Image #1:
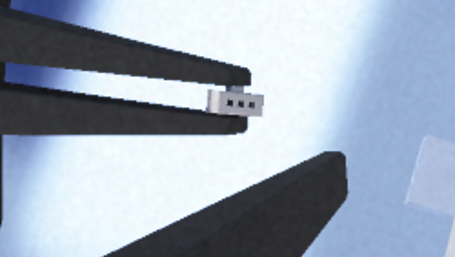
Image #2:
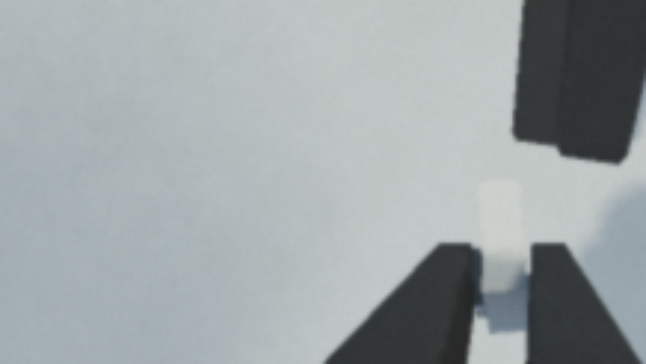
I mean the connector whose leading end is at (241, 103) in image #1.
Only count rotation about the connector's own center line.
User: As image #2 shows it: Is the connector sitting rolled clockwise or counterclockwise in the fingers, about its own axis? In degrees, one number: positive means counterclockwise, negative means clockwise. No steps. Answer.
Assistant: 2
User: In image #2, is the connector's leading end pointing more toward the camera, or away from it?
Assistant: Away
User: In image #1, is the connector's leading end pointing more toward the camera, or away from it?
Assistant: Toward
